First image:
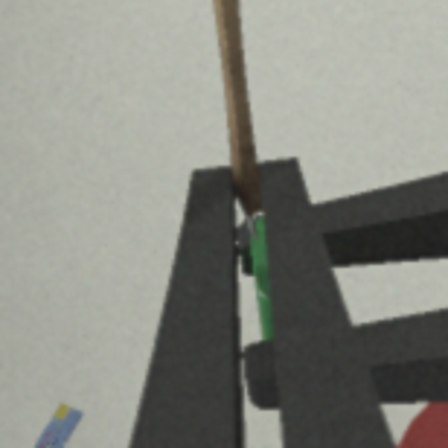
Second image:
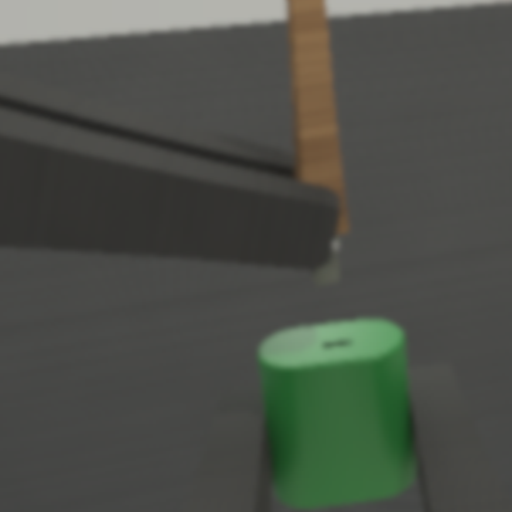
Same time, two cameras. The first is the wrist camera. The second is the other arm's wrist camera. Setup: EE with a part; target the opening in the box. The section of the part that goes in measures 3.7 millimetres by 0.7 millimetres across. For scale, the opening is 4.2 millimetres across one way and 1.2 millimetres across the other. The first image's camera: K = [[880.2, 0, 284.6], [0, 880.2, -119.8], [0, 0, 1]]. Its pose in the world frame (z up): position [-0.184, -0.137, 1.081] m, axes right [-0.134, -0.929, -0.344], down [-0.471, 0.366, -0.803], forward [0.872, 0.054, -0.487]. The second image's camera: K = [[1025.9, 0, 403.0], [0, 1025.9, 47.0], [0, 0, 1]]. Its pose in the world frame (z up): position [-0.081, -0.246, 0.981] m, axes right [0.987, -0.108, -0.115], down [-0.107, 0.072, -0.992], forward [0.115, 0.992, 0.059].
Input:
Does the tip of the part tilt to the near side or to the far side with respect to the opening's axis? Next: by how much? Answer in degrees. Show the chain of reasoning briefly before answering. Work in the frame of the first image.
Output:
If it were straight, the part would be seen about 40° from end-on
It's seen about 41° from end-on
Its rear end leans 41 - 40 = 1° to the far side, so its tip points to the near side
Answer: 1° to the near side
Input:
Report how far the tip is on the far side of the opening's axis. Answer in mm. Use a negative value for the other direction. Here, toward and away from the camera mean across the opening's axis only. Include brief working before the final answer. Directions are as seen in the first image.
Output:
The first image: tip at [252, 231], opening at [285, 249]
The second image: tip at [326, 283], opening at [336, 343]
Let g be the gap along the axis, d the offset away from the first image's camera, and s the offset to the right in the first image
s ≈ -5.5 mm
In the first image it looks 3.4 mm out along the axis: 0.62 g + 0.78 d + 0.02 s = 3.4
In the second image it looks 8.2 mm out along the axis: 0.88 g - 0.48 s = 8.2
Solving: g = 6.3 mm, d = -0.5 mm
Answer: -0.5
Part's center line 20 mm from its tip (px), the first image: [242, 145]
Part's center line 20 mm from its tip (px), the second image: [316, 145]
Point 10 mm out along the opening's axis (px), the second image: [329, 275]
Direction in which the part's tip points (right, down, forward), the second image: [0.05, 0.97, 0.23]
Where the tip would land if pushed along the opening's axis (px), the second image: [331, 324]
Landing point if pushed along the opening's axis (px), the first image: [255, 256]
